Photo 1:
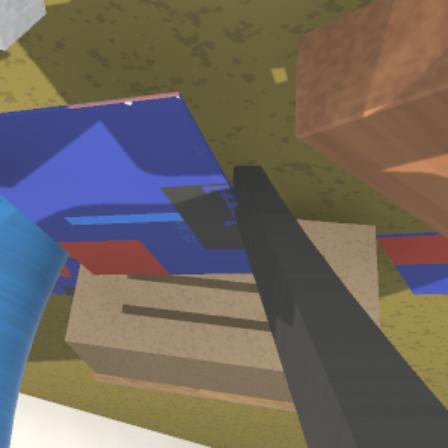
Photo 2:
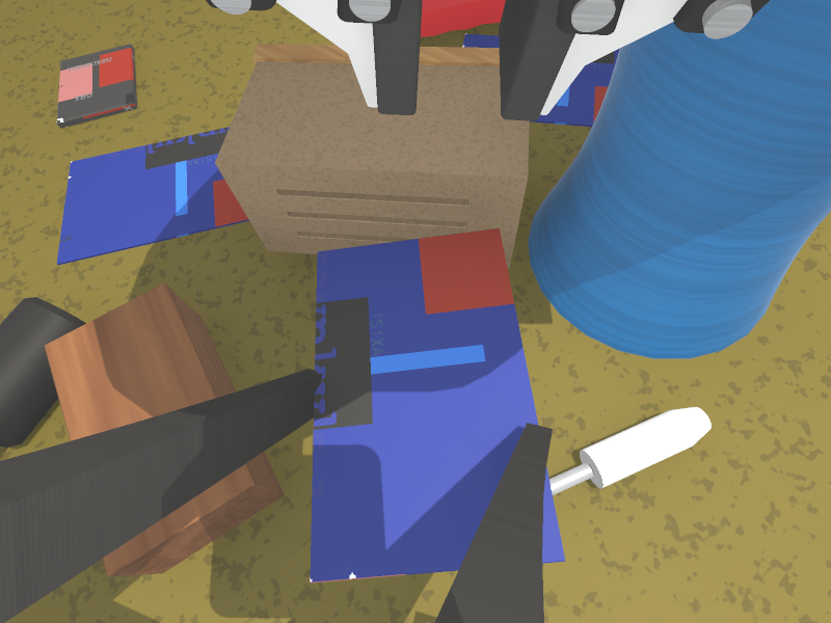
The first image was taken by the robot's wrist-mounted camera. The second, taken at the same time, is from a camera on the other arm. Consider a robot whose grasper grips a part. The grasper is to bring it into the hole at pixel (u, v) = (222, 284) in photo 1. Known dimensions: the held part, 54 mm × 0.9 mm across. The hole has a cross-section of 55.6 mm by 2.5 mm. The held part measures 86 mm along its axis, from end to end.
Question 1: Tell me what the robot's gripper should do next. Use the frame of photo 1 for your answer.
Swing the part's back end 11° to the right and 4° nearer to the camera, pivoting on its tip. Twist it 3° clockwise, as seen from its back end. Shift the part 10.5 mm to the right and 3.3 mm nearer to the camera. Then push it straight in.
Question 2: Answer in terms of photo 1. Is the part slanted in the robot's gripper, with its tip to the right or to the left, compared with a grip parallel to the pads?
right
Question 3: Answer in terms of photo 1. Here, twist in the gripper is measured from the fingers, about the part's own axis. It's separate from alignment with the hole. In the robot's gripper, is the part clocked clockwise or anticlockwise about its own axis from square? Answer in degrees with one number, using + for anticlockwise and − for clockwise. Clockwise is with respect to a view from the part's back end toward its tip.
-8
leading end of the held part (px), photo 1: [181, 273]
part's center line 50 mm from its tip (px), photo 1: [113, 195]
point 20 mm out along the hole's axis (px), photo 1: [217, 259]
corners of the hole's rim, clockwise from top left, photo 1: [128, 269], [324, 290], [324, 300], [126, 278]
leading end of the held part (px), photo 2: [407, 240]
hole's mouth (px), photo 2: [375, 219]
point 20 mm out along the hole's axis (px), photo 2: [363, 275]
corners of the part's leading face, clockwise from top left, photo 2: [321, 250], [494, 228], [494, 230], [322, 252]
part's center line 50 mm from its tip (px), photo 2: [421, 405]
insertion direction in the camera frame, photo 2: [0.12, -0.89, 0.44]
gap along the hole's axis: 7.1 mm
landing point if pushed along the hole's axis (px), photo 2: [410, 221]
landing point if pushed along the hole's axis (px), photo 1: [183, 281]
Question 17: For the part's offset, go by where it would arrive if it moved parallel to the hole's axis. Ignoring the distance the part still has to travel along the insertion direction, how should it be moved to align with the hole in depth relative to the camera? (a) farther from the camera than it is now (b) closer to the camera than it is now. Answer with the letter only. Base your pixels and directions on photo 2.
a
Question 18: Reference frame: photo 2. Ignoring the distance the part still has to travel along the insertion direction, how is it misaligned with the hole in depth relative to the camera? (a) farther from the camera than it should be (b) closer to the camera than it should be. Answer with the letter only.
b
